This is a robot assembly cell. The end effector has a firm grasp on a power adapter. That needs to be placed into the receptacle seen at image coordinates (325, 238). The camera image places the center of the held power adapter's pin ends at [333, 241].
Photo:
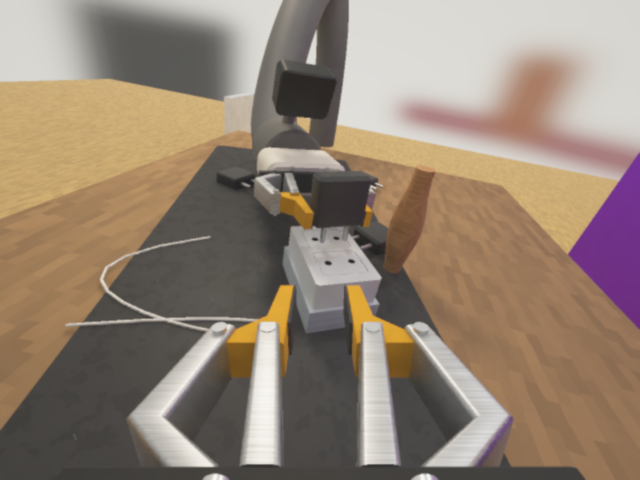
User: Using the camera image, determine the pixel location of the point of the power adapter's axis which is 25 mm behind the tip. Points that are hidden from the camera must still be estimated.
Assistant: [337, 212]
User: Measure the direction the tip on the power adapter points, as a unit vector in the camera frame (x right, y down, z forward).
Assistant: [-0.10, 0.86, 0.50]
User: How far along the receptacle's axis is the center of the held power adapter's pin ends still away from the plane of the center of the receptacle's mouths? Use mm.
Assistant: 5.8 mm
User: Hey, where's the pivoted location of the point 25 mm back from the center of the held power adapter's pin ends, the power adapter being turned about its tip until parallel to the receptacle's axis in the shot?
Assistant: [339, 212]
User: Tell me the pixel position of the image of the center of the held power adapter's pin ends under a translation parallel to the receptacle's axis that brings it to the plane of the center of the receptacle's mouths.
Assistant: [332, 247]
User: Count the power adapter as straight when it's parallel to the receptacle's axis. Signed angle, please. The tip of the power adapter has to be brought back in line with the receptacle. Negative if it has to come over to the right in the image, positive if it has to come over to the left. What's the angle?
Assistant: 3°
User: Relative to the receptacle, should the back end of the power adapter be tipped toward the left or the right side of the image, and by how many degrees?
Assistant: Toward the right side, 3 degrees
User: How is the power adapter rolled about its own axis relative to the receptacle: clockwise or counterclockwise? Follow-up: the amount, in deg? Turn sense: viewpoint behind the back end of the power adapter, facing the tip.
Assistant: 2 degrees counterclockwise
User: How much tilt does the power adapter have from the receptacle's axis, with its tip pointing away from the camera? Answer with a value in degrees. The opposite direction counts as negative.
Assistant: -1
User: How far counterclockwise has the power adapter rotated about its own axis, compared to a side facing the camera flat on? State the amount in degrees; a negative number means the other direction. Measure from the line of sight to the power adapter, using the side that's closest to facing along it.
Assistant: 26
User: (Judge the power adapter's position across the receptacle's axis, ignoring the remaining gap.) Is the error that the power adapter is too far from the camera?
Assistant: No
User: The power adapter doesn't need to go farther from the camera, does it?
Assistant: Yes, it does.
